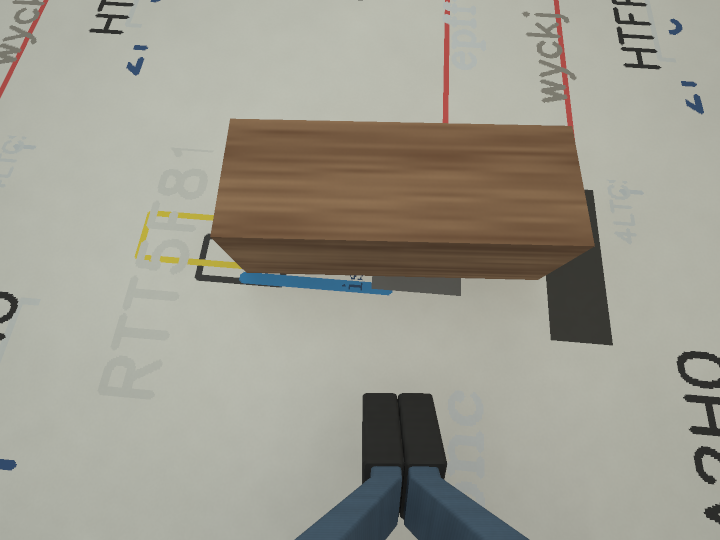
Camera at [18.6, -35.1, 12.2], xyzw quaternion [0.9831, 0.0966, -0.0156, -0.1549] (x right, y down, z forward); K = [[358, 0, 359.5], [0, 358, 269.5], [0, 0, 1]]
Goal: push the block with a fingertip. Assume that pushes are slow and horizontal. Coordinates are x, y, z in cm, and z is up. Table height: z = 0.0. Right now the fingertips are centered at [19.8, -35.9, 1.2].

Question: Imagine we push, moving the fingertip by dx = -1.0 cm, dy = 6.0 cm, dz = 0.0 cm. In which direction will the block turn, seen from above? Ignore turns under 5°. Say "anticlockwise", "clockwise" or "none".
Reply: none
